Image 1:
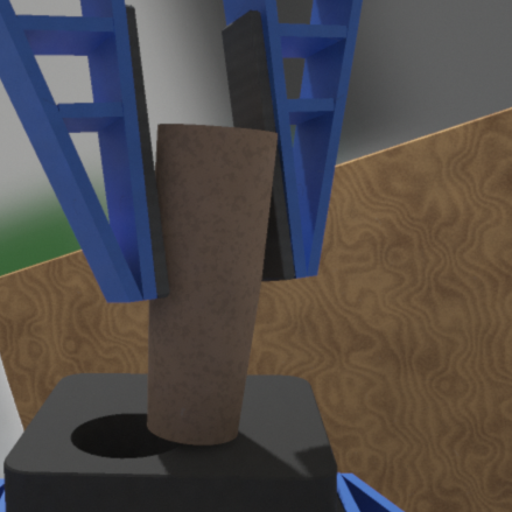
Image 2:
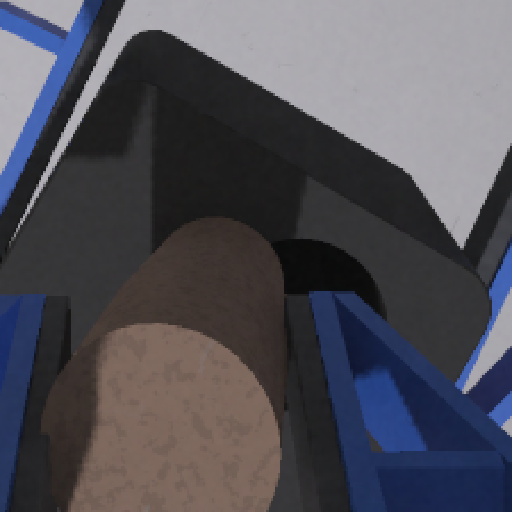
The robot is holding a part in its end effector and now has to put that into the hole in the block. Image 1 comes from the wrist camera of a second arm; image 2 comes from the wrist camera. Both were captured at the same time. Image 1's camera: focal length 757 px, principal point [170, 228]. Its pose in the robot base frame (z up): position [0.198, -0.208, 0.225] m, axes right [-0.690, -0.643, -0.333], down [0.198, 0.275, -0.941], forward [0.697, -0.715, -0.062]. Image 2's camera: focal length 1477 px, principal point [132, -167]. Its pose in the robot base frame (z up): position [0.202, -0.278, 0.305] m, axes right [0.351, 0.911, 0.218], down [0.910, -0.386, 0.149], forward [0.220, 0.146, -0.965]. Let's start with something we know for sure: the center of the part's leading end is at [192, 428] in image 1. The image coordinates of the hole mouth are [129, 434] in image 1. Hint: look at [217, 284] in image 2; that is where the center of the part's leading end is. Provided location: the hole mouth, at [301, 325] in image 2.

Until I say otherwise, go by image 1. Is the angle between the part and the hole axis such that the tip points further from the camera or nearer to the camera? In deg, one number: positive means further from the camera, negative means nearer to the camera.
-2
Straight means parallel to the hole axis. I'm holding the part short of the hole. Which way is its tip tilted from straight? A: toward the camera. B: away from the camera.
A
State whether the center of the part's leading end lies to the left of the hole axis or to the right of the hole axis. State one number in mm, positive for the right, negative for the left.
7.5
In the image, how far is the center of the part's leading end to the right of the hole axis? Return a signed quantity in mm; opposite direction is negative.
7.5
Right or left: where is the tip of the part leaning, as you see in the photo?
left
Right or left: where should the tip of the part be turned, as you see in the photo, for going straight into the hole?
right
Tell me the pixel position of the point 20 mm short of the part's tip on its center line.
[206, 262]
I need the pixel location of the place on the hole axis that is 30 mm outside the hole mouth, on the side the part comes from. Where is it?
[124, 183]
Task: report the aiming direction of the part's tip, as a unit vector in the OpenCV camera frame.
[-0.08, 0.99, 0.08]
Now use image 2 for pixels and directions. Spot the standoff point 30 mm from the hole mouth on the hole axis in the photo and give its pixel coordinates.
[331, 471]
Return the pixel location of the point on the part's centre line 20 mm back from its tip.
[189, 361]
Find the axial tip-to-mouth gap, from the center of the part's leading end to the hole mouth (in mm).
0.7
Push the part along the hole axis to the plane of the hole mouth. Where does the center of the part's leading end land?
[217, 282]
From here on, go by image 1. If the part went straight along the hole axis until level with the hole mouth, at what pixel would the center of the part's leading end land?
[192, 433]
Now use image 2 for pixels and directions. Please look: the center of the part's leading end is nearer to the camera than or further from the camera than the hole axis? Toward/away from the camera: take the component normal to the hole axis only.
nearer
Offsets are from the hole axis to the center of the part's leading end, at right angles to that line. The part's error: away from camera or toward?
Toward the camera.
